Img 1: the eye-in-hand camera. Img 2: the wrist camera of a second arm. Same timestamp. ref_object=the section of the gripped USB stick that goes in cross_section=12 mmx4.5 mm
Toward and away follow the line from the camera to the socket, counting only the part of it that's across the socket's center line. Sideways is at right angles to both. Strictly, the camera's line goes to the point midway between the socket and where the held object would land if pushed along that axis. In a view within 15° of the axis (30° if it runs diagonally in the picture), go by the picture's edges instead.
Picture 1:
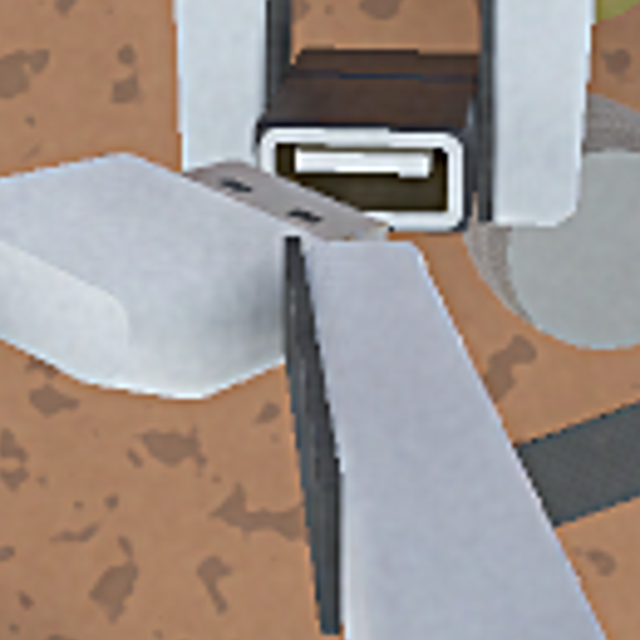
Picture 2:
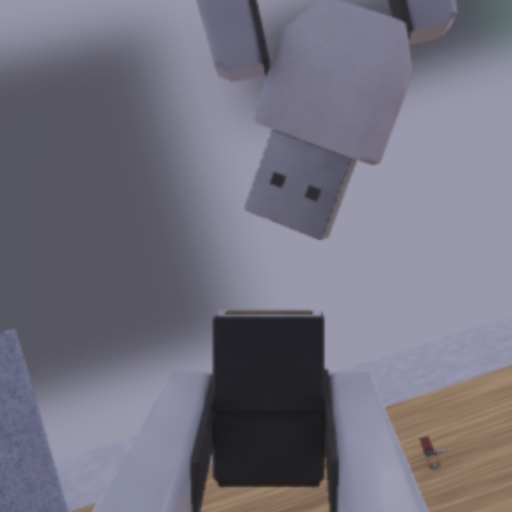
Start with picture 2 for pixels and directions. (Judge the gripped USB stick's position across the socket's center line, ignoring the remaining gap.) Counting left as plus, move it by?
2.3 mm

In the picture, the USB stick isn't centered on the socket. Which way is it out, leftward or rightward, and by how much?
Rightward, 2.3 mm

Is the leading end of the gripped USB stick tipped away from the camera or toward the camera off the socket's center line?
Away

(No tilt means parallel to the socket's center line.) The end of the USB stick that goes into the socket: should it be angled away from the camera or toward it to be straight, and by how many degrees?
Toward the camera, 9.2°

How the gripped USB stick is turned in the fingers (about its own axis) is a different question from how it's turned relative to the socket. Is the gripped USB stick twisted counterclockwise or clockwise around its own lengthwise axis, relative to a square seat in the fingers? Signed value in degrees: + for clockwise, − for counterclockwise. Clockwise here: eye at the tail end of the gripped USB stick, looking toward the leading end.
18.6

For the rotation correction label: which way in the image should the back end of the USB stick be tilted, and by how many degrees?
Left, 19.3°

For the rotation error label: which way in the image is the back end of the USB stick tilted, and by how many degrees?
Right, 19.3°

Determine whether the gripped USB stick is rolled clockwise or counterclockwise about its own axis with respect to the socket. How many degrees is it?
Clockwise, 14.6°
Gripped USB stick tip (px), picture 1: (302, 221)
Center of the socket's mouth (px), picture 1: (360, 178)
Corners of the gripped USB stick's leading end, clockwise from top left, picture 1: (235, 156), (391, 223), (373, 288), (218, 219)
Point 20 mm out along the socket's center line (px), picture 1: (323, 274)
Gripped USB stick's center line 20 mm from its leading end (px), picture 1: (140, 271)
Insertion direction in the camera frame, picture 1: [0.19, -0.17, 0.97]
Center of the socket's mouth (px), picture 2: (269, 312)
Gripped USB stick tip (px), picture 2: (285, 224)
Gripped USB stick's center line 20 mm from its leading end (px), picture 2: (334, 88)
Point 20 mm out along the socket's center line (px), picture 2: (269, 172)
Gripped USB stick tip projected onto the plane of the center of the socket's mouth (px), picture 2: (285, 313)
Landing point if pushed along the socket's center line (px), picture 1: (327, 165)
